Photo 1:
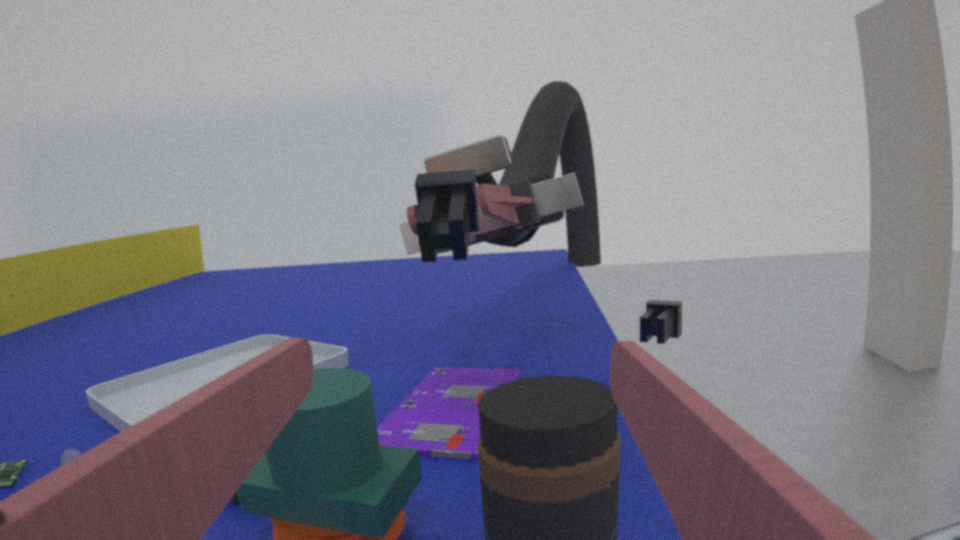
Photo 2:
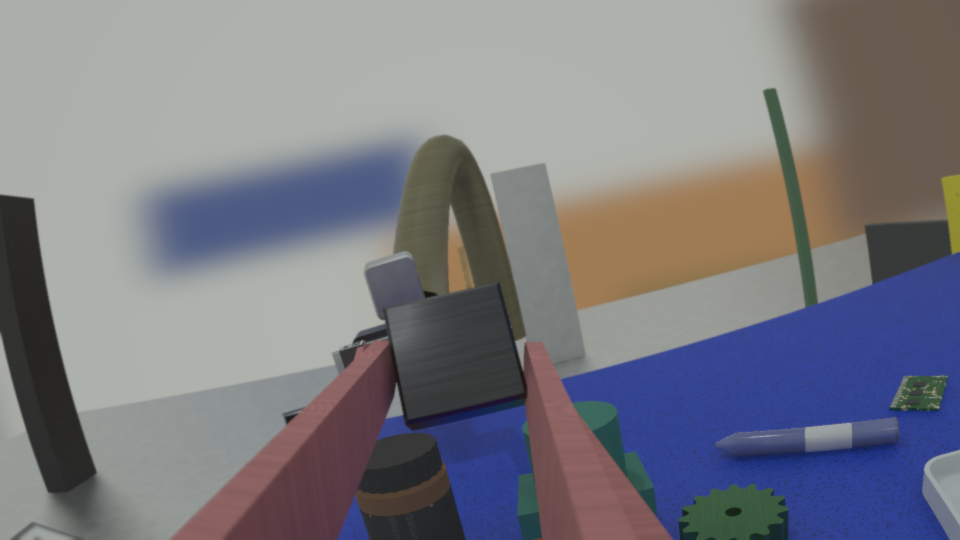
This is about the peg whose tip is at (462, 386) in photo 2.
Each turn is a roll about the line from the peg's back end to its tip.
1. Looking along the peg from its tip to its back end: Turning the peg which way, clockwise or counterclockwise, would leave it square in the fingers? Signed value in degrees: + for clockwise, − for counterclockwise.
-14
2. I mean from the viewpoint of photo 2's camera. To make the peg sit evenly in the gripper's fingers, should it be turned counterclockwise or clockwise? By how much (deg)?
Clockwise, 14 deg
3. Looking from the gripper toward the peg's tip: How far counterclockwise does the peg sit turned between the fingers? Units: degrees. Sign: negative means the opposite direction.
14
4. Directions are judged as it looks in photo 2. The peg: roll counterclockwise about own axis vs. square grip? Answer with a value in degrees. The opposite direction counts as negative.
14
